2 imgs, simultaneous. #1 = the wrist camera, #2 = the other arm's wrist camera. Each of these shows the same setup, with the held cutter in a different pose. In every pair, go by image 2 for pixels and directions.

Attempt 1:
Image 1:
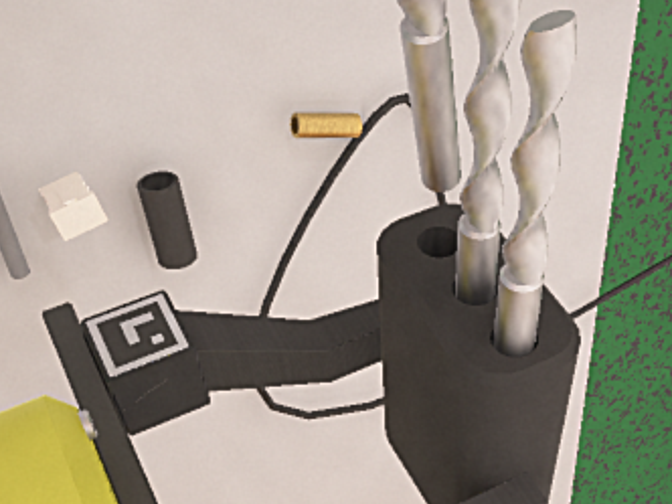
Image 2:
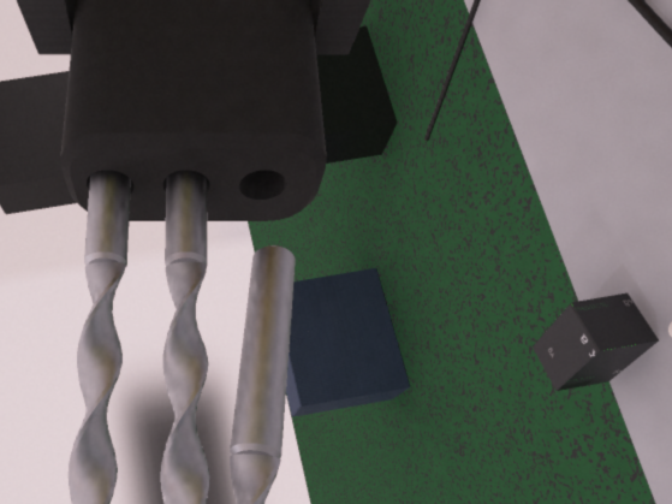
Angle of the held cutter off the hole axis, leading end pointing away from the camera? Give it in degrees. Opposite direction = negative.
11
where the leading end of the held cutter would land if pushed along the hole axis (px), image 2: (270, 189)

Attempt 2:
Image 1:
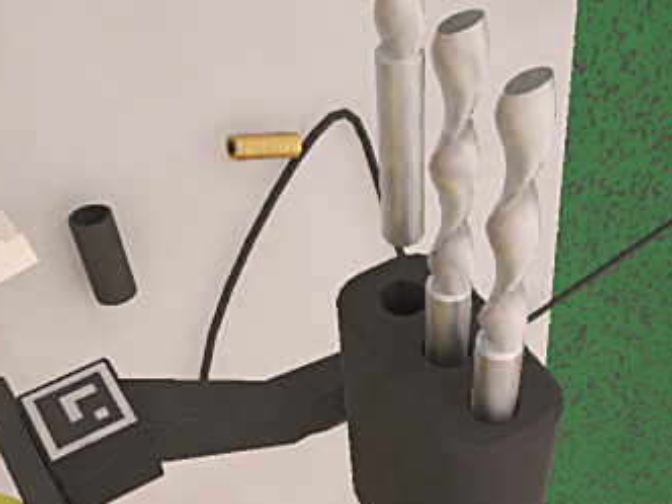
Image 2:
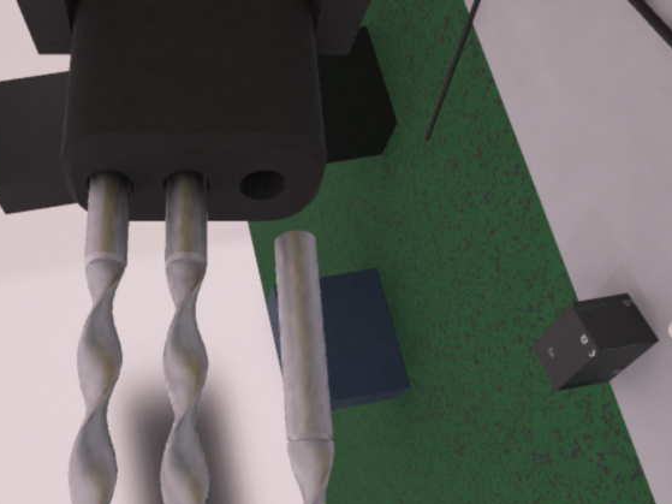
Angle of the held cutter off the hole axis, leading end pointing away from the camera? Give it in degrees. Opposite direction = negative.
0
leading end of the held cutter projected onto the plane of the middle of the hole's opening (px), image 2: (291, 197)

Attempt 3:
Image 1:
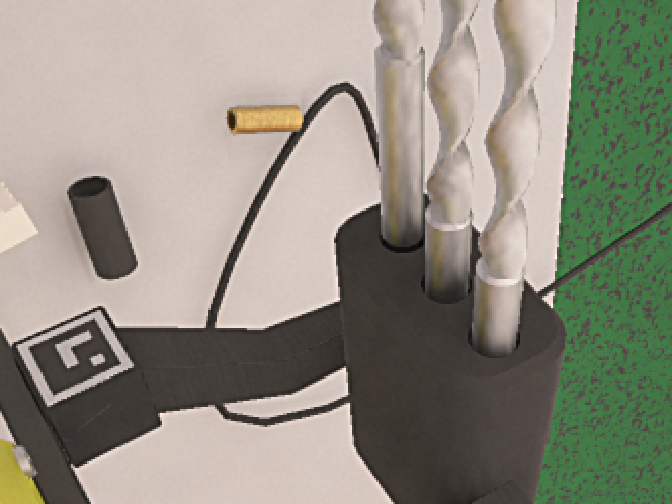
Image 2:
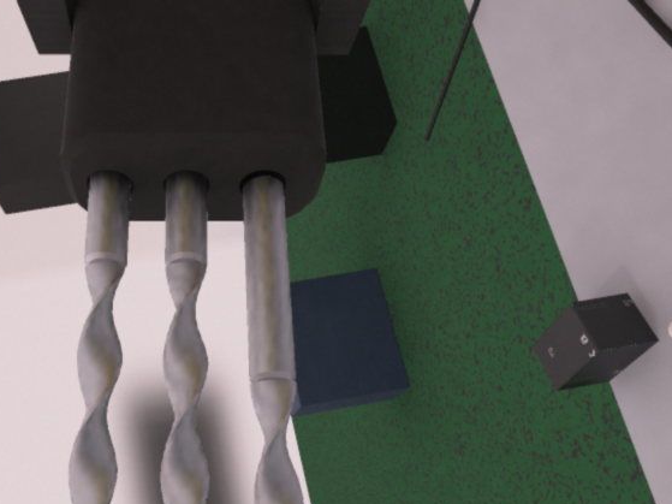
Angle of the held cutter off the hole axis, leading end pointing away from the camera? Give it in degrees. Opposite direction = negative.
0
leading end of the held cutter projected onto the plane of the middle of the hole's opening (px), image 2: (262, 185)

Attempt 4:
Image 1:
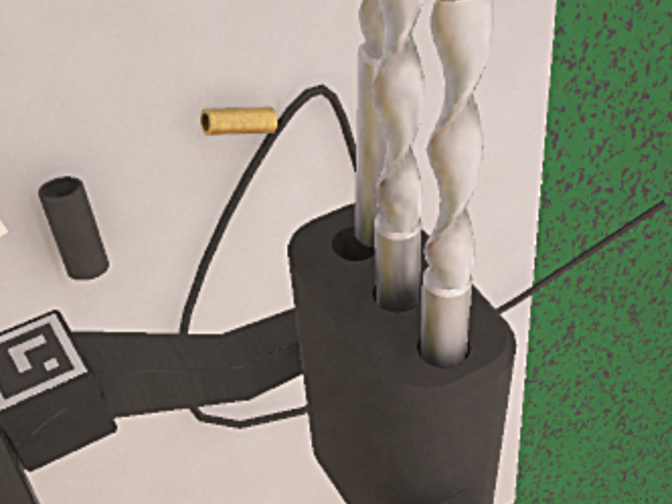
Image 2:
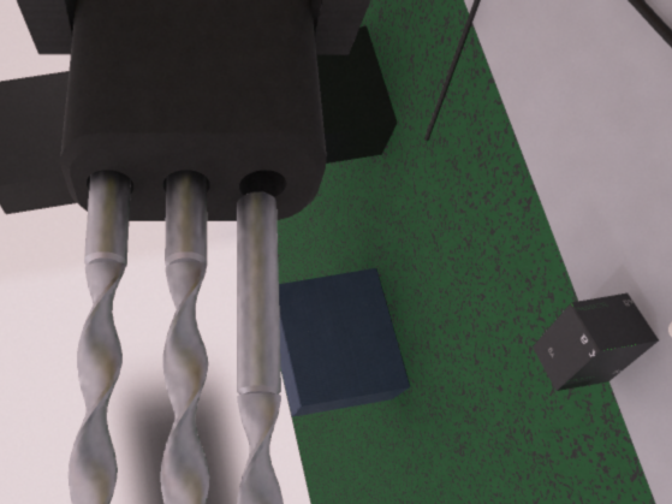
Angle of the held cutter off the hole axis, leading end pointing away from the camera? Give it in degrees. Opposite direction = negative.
-2
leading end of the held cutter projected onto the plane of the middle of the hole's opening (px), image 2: (256, 197)
